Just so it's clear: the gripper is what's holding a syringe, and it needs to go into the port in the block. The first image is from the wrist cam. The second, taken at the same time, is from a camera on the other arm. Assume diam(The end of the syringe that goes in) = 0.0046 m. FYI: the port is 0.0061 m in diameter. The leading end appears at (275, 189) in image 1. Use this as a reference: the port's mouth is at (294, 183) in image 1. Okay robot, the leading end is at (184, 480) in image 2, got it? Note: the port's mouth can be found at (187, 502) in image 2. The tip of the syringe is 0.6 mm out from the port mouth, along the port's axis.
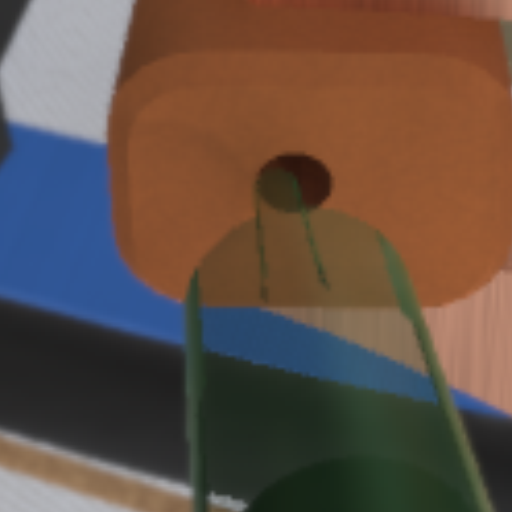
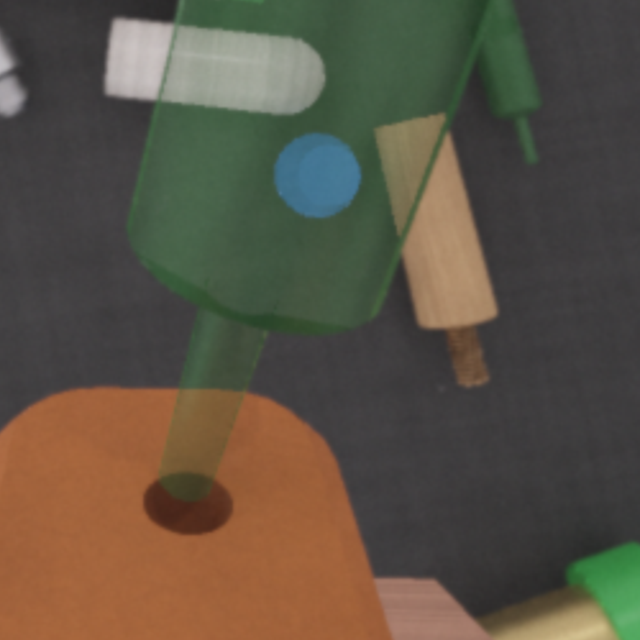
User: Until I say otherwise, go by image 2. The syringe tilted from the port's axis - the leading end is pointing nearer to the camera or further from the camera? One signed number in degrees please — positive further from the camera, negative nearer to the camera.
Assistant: 6
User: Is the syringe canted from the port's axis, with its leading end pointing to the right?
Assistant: No
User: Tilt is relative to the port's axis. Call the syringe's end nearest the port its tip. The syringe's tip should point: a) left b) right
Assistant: b
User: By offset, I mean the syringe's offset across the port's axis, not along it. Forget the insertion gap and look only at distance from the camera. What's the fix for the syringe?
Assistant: Move it toward the camera.
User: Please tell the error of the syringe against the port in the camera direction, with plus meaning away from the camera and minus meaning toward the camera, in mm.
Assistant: +1 mm
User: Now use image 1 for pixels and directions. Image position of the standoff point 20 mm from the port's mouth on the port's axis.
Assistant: (288, 368)
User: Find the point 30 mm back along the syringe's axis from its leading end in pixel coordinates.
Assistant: (318, 409)
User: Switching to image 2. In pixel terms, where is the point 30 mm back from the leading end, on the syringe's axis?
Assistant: (304, 84)
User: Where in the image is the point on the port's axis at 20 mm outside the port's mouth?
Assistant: (188, 228)
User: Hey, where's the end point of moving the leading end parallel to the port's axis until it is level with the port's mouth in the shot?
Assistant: (184, 487)
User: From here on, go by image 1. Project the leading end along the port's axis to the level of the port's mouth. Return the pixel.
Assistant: (275, 185)
